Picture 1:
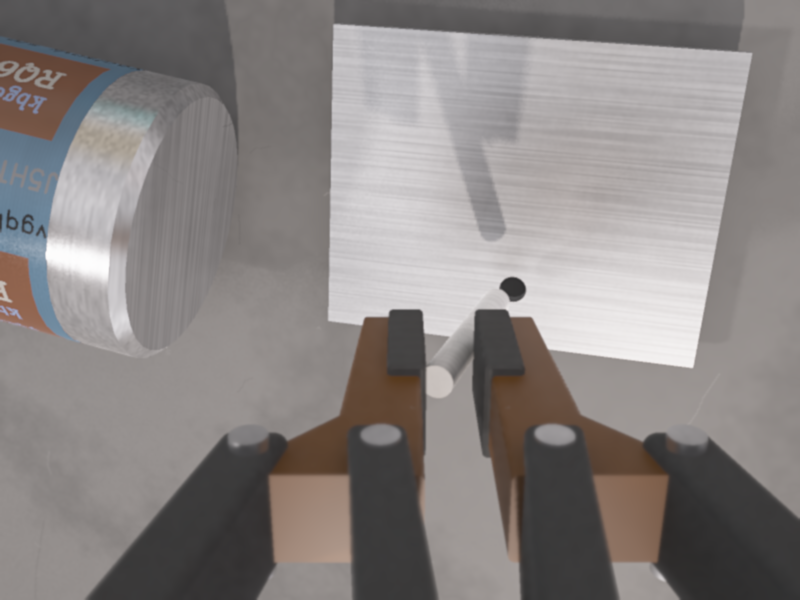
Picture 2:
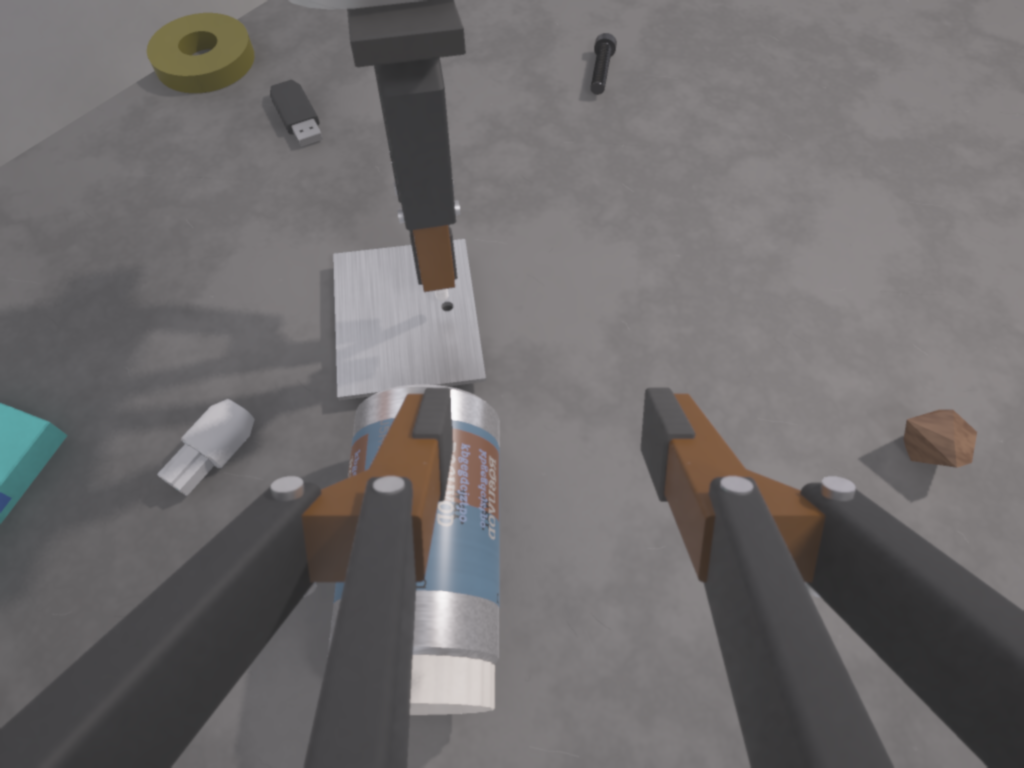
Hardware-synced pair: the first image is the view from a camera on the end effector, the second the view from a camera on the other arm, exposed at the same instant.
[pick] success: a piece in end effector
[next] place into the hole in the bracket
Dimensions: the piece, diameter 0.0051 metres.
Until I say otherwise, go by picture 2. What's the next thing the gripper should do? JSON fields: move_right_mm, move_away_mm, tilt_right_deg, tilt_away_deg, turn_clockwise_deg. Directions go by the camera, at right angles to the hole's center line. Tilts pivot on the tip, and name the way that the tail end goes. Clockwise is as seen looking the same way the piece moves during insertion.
{"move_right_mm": 1.5, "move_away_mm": 2.2, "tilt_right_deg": 2, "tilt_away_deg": 7, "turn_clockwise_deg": 0}
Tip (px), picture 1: (496, 301)
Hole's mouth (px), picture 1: (512, 289)
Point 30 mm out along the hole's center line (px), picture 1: (496, 353)
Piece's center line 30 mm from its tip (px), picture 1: (451, 361)
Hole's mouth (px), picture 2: (447, 306)
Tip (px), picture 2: (442, 295)
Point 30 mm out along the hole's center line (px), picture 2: (441, 262)
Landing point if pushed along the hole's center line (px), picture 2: (444, 311)
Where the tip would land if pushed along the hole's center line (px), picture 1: (502, 281)
